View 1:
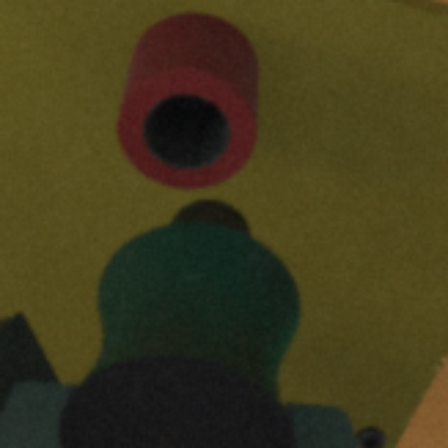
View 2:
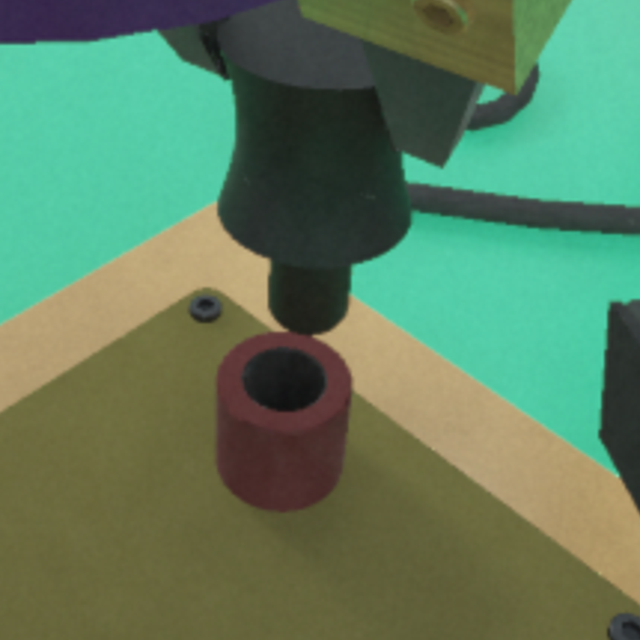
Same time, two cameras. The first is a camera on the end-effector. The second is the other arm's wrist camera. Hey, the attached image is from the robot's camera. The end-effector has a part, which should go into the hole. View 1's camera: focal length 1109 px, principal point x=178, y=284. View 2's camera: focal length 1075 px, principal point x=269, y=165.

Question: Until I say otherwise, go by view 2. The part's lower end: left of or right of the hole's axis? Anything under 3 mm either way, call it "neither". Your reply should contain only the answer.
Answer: neither
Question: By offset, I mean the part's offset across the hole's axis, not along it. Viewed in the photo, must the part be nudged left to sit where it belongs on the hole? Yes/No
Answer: Yes
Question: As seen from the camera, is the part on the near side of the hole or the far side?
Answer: near
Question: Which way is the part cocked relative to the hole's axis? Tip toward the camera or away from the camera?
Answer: Toward
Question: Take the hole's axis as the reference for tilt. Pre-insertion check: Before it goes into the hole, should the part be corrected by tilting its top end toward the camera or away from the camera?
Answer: Its top end should be tilted 3° toward the camera.
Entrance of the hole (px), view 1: x=186, y=132
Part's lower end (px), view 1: x=210, y=229
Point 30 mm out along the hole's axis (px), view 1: x=167, y=273
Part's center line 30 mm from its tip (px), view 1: x=184, y=394
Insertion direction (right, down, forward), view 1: [0.07, -0.62, 0.78]
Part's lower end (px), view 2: x=307, y=311
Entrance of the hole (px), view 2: x=284, y=378
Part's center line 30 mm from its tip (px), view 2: x=321, y=98
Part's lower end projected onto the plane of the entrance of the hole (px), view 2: x=300, y=405
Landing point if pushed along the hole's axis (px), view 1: x=217, y=153
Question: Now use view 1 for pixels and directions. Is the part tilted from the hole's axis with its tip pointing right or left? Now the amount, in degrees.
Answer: Right, 2°
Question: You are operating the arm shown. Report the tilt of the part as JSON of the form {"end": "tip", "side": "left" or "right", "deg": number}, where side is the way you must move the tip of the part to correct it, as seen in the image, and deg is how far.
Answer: {"end": "tip", "side": "left", "deg": 2}
